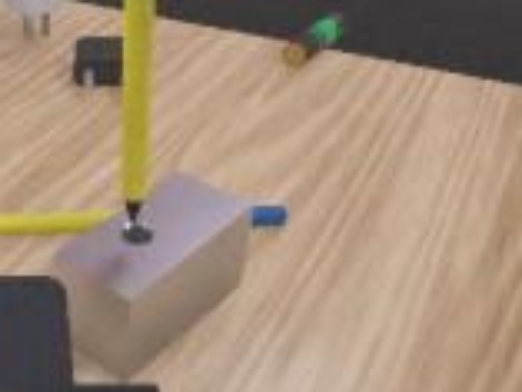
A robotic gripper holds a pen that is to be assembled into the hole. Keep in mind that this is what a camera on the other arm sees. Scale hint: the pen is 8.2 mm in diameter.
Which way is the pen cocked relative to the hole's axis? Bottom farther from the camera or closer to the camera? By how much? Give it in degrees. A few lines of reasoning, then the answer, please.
Bottom at [132, 224]
50 mm back along its center line: [137, 74]
If it were straight, that would be at [140, 80]
The difference has a component of 6.3 px farther from the camera
At about 1.58 px/mm, that's 6.3 / 1.58 = 4.0 mm
Its upper end leans asin(4.0 / 50) = 5° that way, so its bottom points closer to the camera
Final answer: 5° closer

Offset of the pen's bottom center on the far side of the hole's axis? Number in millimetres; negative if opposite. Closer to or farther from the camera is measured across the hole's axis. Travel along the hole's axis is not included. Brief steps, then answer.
Bottom at [132, 224], hole at [137, 233]
Gap along the axis ≈ 6.5 mm
Pushed straight in, it lands at [132, 241]
Its miss has a component of 7.4 px closer to the camera
Scale that way ≈ 1.85 px/mm
Offset = 7.4 / 1.85 = 4.0 mm
Final answer: -4.0

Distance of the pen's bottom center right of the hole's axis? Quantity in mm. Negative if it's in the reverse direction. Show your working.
Bottom at [132, 224], hole at [137, 233]
Gap along the axis ≈ 6.5 mm
Pushed straight in, it lands at [132, 241]
Its miss has a component of 4.6 px left
Scale that way ≈ 3.09 px/mm
Offset = 4.6 / 3.09 = 1.5 mm
Final answer: -1.5

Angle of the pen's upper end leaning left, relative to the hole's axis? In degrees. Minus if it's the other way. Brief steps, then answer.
Bottom at [132, 224]
50 mm back along its center line: [137, 74]
If it were straight, that would be at [140, 80]
The difference has a component of 3.5 px left
At about 3.61 px/mm, that's 3.5 / 3.61 = 1.0 mm
Its upper end leans asin(1.0 / 50) = 1° that way, so its bottom points right
Final answer: 1
